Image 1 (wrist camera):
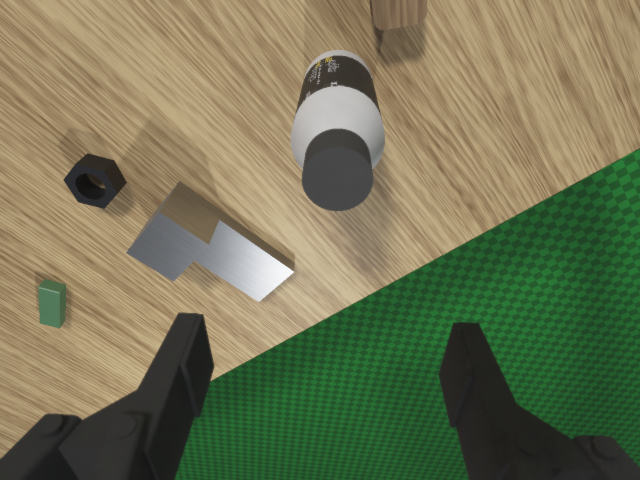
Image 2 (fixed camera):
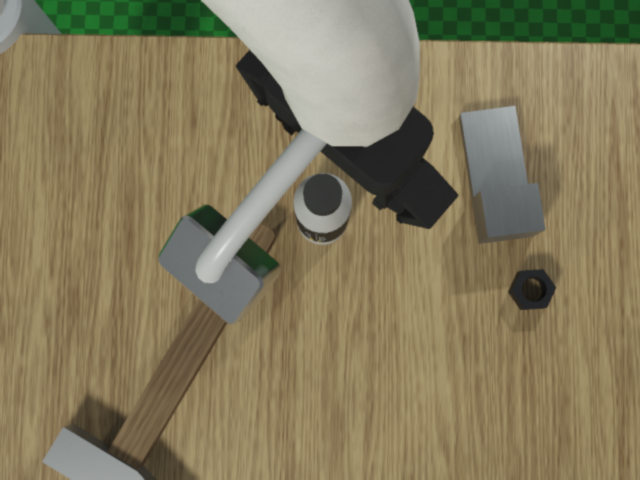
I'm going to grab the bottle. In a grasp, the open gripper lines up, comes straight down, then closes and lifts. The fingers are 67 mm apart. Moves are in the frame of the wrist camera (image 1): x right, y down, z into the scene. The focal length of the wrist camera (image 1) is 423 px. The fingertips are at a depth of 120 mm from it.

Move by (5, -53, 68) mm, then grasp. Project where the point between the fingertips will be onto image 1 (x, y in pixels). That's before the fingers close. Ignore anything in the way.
(336, 188)

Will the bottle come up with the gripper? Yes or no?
Yes
